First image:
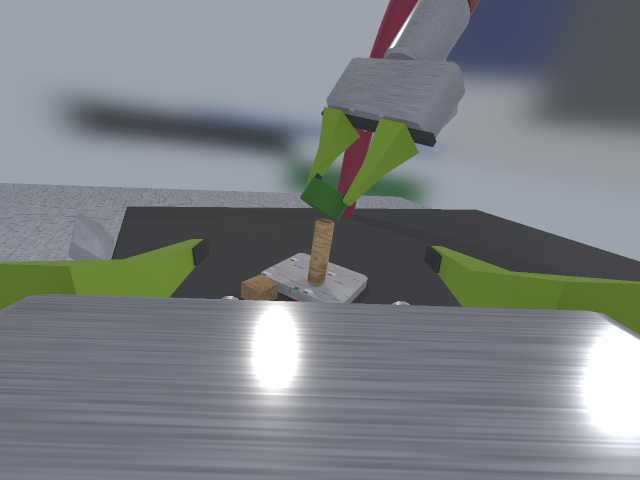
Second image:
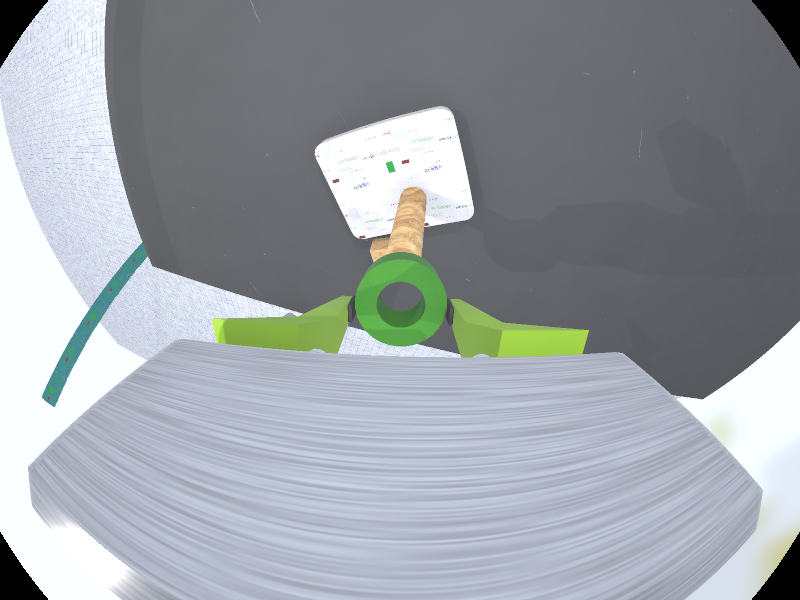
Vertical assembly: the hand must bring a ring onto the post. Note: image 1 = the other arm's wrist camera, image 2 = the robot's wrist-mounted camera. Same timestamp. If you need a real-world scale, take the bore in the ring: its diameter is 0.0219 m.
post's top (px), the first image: [325, 220]
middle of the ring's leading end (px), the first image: [318, 209]
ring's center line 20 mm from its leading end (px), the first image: [330, 191]
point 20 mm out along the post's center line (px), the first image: [328, 200]
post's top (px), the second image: [403, 258]
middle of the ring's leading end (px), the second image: [401, 291]
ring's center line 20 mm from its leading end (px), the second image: [400, 304]
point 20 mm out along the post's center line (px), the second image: [398, 286]
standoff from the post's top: 12.1 mm
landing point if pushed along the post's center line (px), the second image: [403, 275]
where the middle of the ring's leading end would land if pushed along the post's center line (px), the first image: [316, 222]

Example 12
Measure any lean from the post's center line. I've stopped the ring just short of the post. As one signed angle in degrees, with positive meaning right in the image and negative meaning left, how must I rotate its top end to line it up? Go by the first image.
-24°

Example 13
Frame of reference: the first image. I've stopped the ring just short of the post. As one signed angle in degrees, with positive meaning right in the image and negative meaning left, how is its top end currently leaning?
24°

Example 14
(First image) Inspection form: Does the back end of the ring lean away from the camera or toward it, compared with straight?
The back end leans 19° away from the camera.

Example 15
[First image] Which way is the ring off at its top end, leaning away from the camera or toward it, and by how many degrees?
Away from the camera, 19°

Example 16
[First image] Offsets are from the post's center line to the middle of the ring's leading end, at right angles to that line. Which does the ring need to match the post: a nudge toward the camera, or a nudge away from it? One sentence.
It needs a nudge away from the camera.
